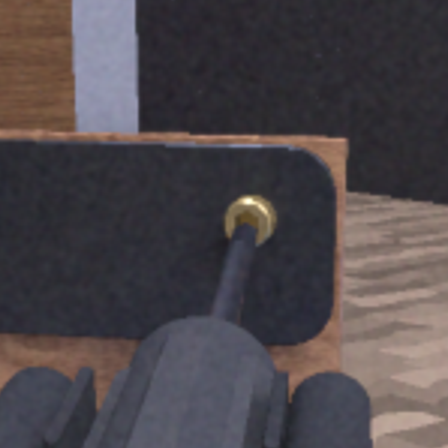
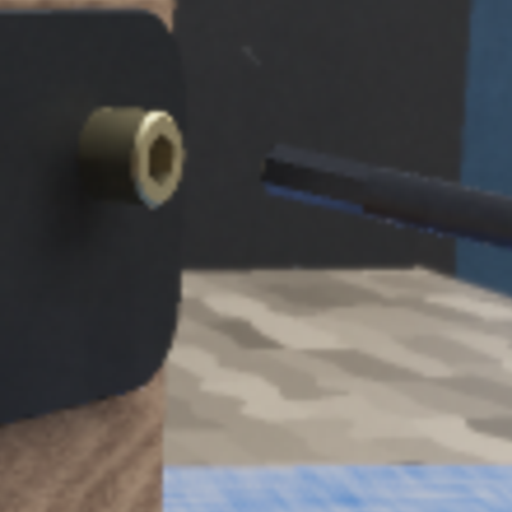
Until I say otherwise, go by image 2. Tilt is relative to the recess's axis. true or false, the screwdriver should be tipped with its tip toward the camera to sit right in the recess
false
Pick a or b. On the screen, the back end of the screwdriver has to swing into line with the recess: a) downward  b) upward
b
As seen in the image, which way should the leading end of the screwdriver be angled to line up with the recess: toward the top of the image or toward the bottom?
bottom
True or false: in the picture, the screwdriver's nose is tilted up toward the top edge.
True
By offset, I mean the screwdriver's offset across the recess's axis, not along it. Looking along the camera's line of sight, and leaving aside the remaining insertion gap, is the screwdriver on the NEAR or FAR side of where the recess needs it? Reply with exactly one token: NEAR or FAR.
FAR
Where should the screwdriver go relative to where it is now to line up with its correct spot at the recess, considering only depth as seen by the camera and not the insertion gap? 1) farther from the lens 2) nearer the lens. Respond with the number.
2
